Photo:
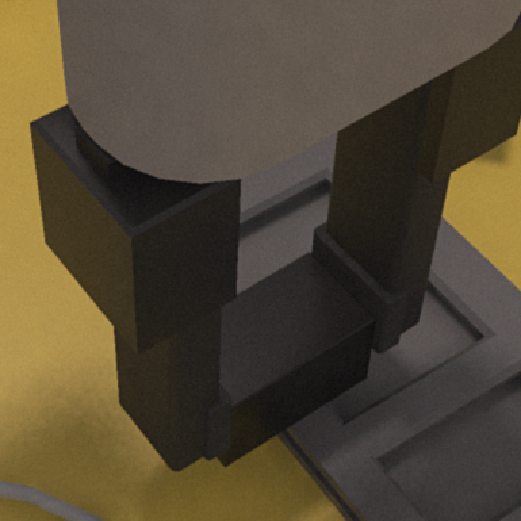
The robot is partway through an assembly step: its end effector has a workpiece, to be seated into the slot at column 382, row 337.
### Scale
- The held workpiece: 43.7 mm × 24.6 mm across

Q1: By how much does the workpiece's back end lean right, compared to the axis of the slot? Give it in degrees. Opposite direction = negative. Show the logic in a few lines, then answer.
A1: Bottom at [265, 387]
20 mm back along its center line: [268, 342]
If it were straight, that would be at [269, 342]
The difference has a component of 0.6 px left
At about 4.27 px/mm, that's 0.6 / 4.27 = 0.1 mm
Its back end leans asin(0.1 / 20) = 0° that way
So: 0
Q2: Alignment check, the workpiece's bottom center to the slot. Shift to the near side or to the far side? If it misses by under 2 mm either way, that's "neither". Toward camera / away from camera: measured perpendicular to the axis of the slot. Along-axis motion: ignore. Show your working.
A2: Bottom at [265, 387], slot at [382, 337]
Gap along the axis ≈ 1.8 mm
Pushed straight in, it lands at [265, 391]
Its miss has a component of 71.7 px to the near side
Scale that way ≈ 3.33 px/mm
Offset = 71.7 / 3.33 = 21.5 mm
So: far side
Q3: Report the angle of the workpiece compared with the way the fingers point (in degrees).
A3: 0
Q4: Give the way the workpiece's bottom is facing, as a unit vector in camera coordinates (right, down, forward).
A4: [0.10, 0.67, 0.74]
